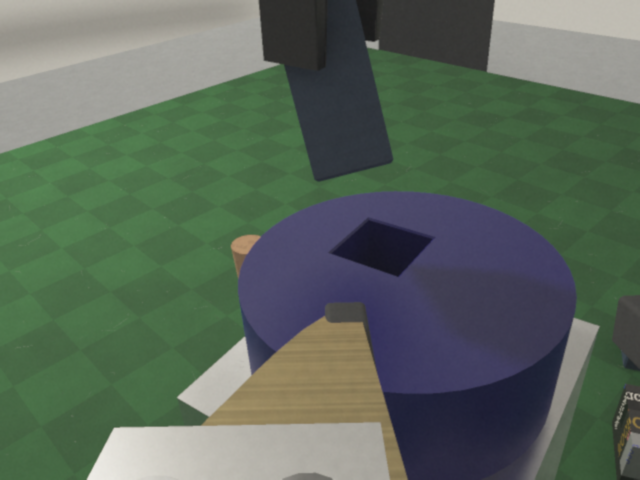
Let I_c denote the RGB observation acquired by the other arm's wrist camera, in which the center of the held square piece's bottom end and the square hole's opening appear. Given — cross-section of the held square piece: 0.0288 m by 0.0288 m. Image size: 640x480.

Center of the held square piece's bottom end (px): (356, 169)
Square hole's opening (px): (382, 244)
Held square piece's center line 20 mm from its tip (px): (342, 116)
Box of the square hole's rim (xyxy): [330, 218, 433, 275]
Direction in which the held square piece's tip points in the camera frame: [0.26, 0.95, 0.19]
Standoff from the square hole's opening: 34.9 mm
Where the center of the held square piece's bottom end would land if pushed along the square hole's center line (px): (357, 246)
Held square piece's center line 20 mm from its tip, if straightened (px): (355, 118)

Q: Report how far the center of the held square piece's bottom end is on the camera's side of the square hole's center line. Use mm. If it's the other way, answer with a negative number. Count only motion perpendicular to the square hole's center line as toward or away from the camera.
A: 1.0

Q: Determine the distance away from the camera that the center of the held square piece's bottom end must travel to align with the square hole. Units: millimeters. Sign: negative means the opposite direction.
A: 1.0

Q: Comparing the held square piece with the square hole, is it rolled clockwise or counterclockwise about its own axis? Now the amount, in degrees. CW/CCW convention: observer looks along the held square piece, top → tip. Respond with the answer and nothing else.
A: Counterclockwise, 32°

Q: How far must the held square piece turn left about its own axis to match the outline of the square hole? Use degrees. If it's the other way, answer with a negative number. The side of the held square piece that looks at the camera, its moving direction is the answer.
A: 32

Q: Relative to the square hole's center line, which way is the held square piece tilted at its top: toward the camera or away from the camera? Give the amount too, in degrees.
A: Away, 21°

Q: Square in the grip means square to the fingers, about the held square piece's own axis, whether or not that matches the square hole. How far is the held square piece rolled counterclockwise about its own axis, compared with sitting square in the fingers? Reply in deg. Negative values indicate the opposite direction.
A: 29

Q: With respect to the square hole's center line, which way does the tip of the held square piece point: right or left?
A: Right

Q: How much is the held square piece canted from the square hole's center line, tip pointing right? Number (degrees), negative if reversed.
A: 14
